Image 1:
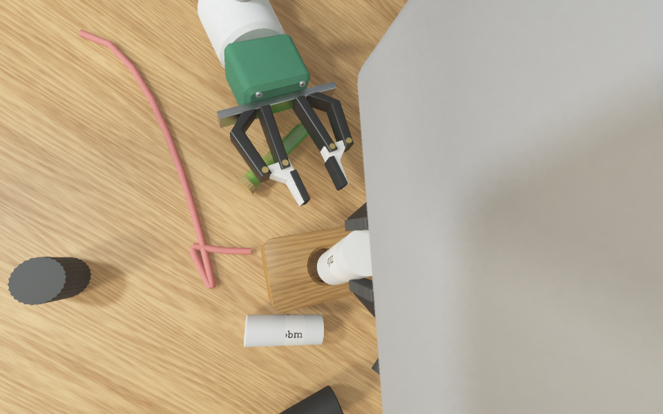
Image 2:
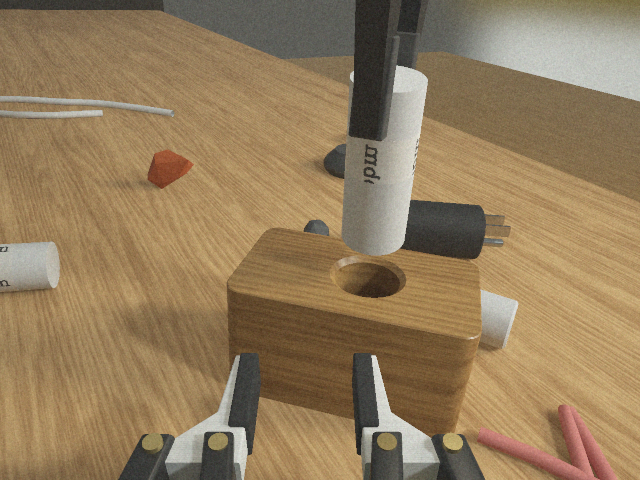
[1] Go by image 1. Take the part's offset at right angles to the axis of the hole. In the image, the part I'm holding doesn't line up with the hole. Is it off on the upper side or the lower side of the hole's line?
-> lower

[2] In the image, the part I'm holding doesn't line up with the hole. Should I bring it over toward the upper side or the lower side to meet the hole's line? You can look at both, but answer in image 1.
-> upper

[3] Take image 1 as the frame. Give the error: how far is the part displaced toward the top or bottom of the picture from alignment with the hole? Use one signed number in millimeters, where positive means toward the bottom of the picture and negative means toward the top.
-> +1.1 mm

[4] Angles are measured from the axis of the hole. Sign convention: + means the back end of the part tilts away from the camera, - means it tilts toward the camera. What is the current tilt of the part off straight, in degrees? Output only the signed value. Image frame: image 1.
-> -2

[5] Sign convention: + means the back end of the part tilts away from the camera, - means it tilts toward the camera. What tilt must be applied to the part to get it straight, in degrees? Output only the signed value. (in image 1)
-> +2

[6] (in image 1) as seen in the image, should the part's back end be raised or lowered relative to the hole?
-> it should be lowered.

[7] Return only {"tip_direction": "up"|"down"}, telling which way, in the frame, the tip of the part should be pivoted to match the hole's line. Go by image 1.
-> {"tip_direction": "up"}
